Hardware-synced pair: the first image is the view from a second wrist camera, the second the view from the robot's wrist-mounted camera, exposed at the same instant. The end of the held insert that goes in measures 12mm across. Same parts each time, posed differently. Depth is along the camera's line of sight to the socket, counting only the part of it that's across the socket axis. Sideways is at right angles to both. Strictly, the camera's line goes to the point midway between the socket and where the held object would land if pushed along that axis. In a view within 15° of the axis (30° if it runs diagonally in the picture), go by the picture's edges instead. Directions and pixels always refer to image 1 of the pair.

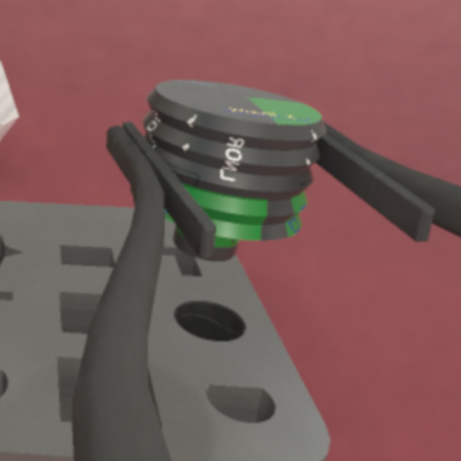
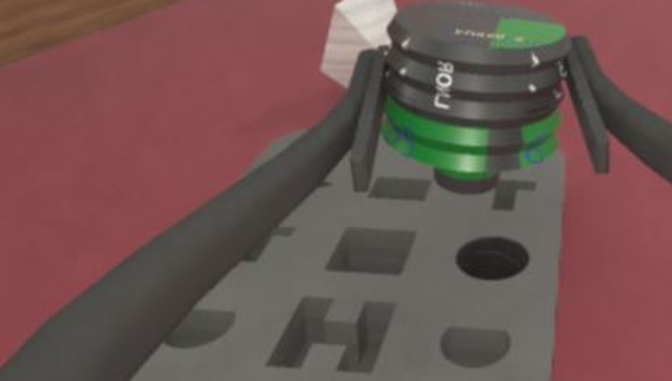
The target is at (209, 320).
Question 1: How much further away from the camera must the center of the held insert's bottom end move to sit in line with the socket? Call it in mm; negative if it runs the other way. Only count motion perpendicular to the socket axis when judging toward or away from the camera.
4.8
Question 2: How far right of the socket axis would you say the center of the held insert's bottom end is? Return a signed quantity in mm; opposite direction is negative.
-3.2

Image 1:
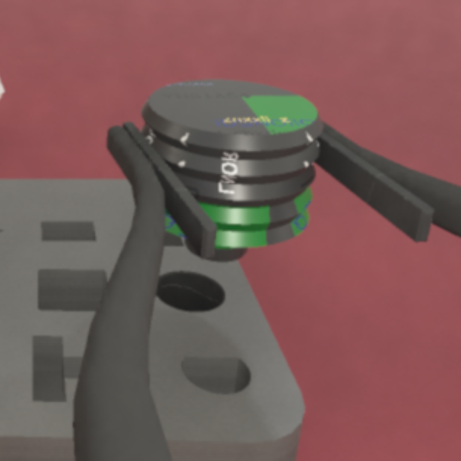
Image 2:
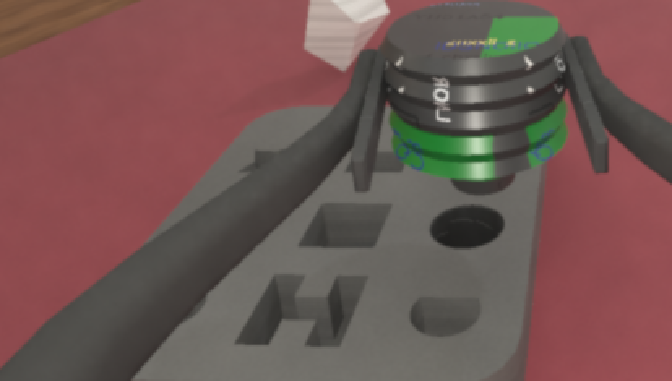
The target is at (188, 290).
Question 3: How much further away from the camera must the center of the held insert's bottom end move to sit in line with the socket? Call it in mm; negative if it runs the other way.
0.5
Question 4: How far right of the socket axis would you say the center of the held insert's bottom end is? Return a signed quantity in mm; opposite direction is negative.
4.3

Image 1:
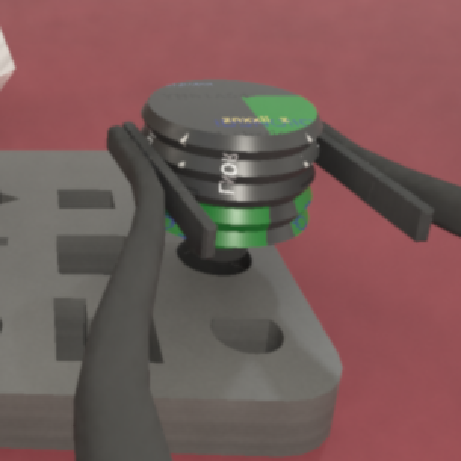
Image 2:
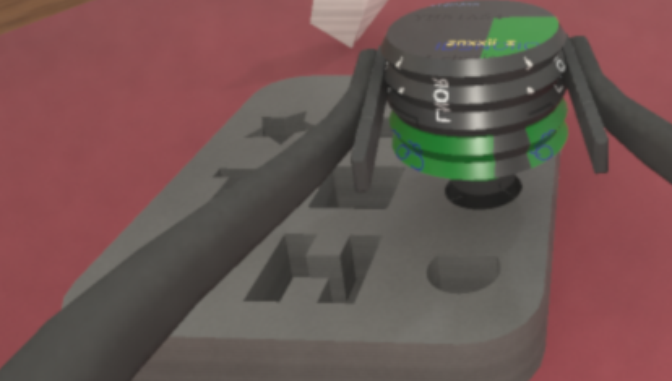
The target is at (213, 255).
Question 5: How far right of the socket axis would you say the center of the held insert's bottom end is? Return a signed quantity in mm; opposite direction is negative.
0.1

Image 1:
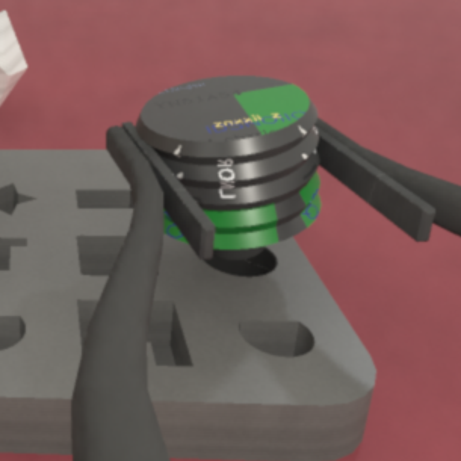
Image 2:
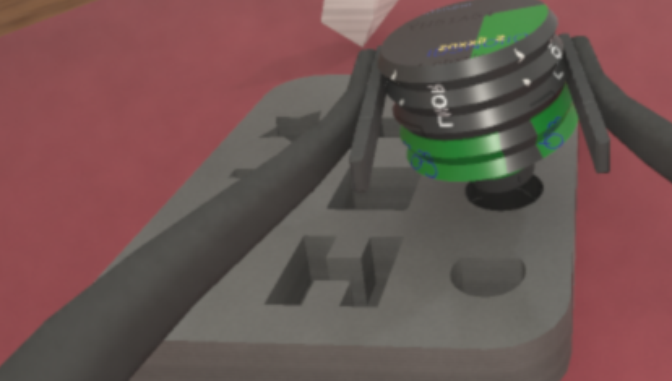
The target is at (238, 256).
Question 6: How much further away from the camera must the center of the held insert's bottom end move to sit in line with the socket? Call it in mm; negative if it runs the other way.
-2.2
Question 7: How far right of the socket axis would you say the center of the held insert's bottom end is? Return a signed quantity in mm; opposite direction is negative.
-1.0

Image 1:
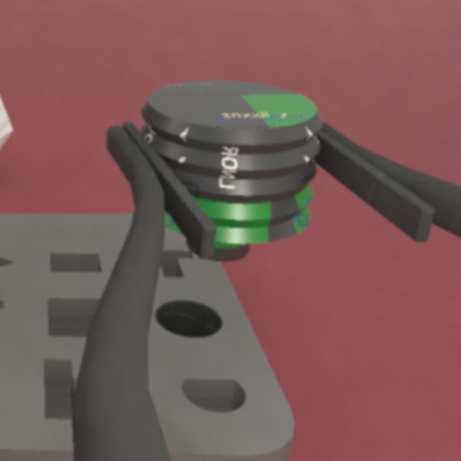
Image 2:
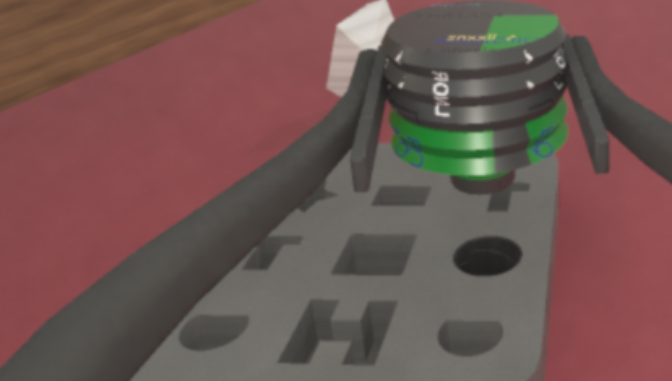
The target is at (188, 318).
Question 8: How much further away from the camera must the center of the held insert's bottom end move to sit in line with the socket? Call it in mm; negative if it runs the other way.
10.2
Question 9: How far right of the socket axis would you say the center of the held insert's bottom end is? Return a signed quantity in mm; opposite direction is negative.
4.6

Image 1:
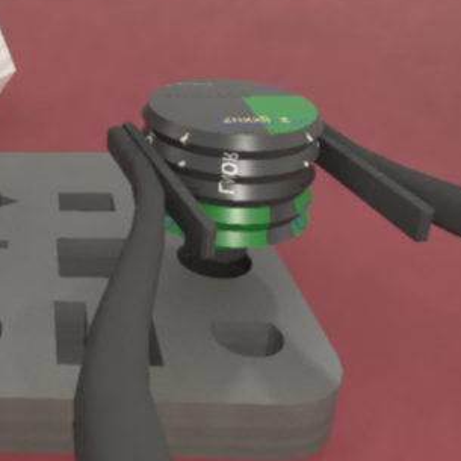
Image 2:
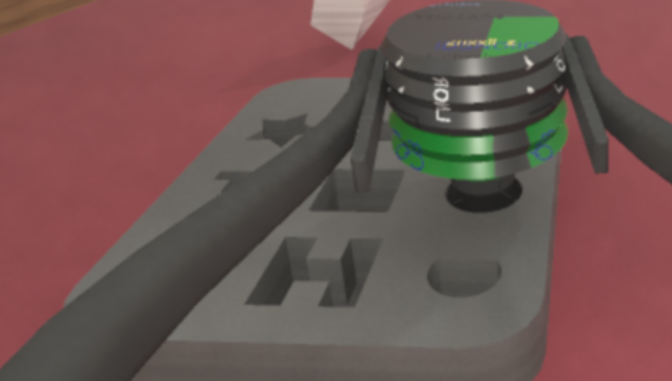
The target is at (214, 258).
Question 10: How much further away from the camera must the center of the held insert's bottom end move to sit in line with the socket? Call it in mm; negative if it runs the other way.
0.0
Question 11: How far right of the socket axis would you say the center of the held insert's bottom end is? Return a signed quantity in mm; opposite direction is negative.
0.0
